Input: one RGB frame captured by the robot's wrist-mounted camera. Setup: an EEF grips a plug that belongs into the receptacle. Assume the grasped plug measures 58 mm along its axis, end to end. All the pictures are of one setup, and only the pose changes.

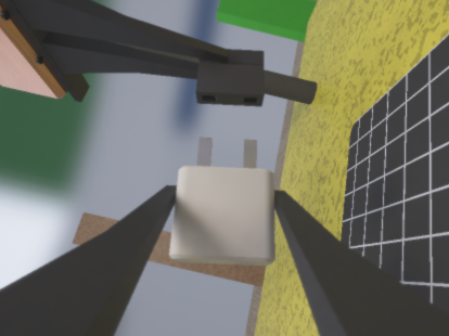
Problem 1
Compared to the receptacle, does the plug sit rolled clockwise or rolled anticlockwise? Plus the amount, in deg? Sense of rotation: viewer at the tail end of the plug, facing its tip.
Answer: 0.0°

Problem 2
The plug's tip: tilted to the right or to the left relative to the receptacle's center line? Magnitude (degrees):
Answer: 0.0°

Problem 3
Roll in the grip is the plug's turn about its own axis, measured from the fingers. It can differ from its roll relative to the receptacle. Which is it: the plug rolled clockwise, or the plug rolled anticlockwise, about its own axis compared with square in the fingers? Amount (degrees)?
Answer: 0.0°

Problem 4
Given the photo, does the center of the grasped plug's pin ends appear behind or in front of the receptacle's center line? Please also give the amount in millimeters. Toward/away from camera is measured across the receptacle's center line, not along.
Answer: 0.0 mm

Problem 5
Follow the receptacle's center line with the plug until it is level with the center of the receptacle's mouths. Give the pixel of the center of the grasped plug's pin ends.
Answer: [229, 99]

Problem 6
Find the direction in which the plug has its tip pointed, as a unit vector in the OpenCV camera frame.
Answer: [0.04, -0.91, 0.41]

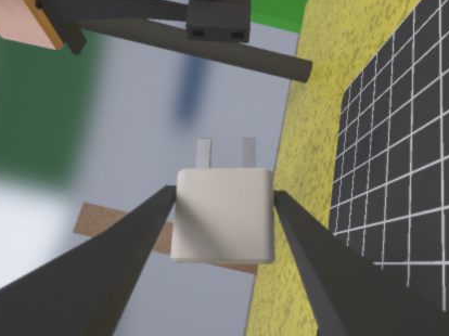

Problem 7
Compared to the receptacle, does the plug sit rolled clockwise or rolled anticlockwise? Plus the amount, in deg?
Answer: Anticlockwise, 7.2°

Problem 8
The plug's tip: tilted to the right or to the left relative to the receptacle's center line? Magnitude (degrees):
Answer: Left, 1.0°

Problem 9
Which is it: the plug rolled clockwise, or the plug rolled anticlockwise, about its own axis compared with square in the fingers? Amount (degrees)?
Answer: Anticlockwise, 7.2°

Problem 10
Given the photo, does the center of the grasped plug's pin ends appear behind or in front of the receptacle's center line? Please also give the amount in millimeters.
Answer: Behind, 4.0 mm

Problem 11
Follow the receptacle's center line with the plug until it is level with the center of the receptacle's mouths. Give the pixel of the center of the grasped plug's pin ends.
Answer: [231, 40]

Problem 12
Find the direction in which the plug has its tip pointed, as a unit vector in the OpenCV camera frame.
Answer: [0.02, -0.93, 0.36]

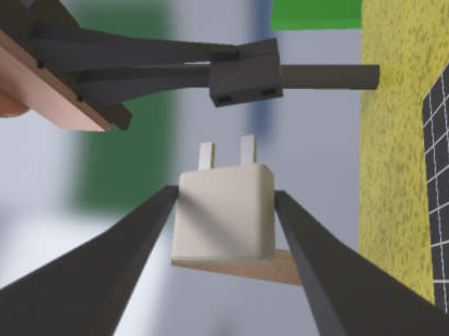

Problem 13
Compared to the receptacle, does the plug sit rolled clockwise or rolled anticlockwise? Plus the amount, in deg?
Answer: Anticlockwise, 7.6°

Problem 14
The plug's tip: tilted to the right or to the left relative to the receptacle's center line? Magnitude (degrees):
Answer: Right, 2.5°

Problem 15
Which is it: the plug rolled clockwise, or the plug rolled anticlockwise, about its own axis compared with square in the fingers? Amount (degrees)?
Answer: Anticlockwise, 24.5°

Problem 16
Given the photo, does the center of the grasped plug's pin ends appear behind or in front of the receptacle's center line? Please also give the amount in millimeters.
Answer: Behind, 10.0 mm

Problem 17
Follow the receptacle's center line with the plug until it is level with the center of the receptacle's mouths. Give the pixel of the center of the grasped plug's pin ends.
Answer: [227, 108]

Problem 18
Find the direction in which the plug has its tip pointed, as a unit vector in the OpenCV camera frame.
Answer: [0.04, -0.91, 0.41]

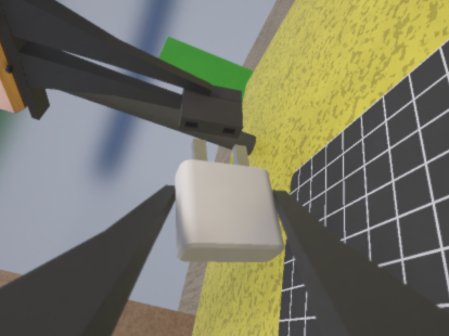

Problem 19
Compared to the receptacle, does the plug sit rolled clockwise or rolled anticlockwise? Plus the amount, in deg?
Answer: Clockwise, 5.9°

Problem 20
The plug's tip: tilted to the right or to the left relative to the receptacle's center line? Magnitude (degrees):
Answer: Left, 5.9°

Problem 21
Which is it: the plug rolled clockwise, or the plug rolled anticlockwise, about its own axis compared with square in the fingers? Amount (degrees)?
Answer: Clockwise, 19.1°

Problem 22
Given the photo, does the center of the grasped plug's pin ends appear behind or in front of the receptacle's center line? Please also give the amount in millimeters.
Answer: In front, 9.8 mm

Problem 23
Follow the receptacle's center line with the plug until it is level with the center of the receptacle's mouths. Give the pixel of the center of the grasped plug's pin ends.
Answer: [219, 117]

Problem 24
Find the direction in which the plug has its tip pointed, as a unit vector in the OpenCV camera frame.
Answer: [-0.12, -0.80, 0.58]

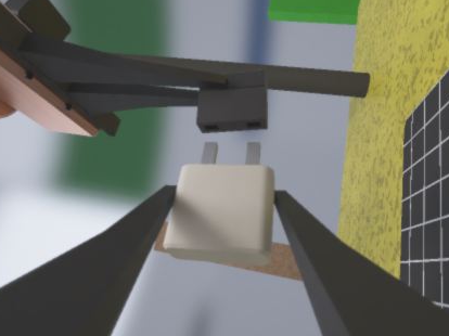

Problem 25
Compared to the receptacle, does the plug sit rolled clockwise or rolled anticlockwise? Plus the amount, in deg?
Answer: Clockwise, 2.5°

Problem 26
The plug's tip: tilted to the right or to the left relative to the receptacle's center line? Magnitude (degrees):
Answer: Right, 4.8°

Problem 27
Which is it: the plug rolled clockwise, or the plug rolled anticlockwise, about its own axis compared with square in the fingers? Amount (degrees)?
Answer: Anticlockwise, 10.6°

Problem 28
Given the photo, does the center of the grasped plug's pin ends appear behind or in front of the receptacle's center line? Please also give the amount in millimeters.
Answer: Behind, 3.6 mm

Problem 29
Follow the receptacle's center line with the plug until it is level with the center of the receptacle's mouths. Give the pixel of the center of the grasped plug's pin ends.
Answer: [233, 129]

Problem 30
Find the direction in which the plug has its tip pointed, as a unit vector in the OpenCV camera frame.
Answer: [0.12, -0.82, 0.56]

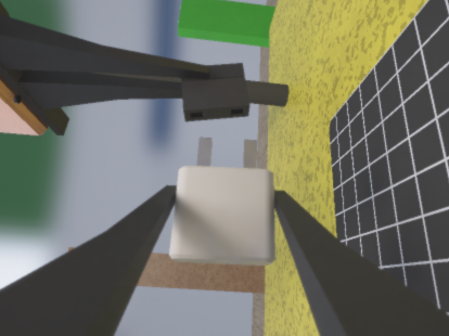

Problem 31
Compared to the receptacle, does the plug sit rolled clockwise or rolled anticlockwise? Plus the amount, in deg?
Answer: 0.0°

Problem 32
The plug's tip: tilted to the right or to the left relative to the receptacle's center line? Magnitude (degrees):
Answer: Right, 9.1°

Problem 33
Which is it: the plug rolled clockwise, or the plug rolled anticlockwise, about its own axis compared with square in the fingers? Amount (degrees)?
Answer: 0.0°

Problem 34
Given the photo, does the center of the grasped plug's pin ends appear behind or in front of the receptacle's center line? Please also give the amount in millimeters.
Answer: In front, 5.6 mm

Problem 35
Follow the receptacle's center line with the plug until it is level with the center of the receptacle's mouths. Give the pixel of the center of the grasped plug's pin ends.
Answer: [223, 106]

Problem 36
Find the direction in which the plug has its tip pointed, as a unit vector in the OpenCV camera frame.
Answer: [0.04, -0.91, 0.41]

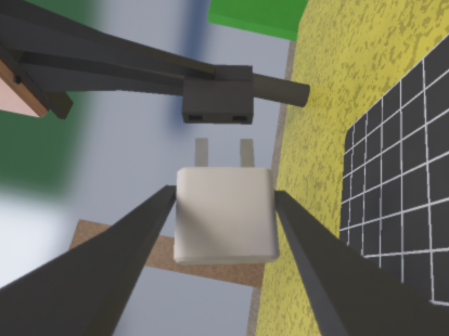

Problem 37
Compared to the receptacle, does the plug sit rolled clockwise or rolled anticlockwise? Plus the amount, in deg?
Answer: Clockwise, 2.7°

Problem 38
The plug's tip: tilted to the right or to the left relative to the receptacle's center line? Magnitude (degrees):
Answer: Left, 2.1°

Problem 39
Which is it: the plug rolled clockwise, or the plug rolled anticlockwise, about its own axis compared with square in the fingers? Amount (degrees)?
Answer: Clockwise, 2.7°

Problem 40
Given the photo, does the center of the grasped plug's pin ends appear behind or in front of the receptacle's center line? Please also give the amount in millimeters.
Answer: Behind, 2.9 mm

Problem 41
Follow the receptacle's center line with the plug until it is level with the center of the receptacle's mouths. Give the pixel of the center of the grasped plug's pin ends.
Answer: [224, 121]

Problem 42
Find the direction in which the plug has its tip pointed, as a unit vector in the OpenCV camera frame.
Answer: [-0.03, -0.91, 0.41]

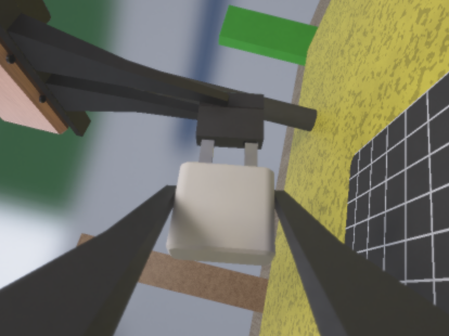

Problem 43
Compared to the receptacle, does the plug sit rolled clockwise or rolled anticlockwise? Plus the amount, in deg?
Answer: 0.0°

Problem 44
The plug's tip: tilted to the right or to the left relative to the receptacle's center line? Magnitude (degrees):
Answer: Right, 1.2°

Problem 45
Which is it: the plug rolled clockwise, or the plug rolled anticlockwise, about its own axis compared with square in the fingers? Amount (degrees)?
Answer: Clockwise, 0.2°

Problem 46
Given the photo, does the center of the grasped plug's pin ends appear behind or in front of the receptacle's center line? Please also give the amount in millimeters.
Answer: In front, 5.5 mm

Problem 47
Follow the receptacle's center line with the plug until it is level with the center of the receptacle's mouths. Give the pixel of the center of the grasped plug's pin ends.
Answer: [230, 137]

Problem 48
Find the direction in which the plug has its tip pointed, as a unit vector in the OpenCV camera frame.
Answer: [0.06, -0.83, 0.56]
